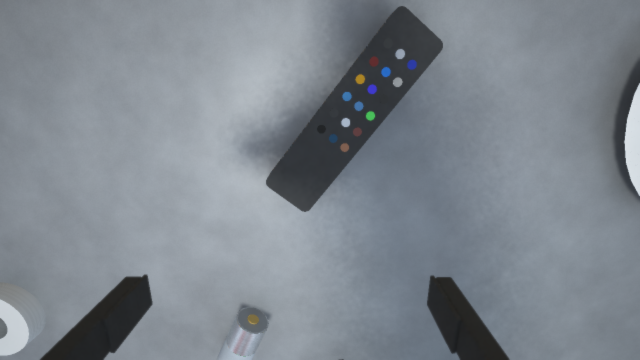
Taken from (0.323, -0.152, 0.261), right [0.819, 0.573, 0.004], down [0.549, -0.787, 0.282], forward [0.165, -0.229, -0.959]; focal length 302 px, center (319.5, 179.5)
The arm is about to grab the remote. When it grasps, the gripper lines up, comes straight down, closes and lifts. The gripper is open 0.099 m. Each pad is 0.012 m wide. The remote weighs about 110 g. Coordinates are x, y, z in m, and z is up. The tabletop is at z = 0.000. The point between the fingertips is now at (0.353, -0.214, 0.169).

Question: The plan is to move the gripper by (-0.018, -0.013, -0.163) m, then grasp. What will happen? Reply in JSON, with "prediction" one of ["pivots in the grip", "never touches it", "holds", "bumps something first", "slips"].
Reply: {"prediction": "bumps something first"}

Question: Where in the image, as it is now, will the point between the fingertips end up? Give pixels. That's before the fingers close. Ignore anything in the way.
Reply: (281, 172)

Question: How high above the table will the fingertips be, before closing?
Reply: 0.006 m

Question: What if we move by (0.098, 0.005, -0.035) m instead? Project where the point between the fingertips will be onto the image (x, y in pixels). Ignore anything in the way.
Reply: (458, 331)

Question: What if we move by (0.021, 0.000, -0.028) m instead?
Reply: (333, 272)

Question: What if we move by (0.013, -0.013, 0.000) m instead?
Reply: (299, 330)
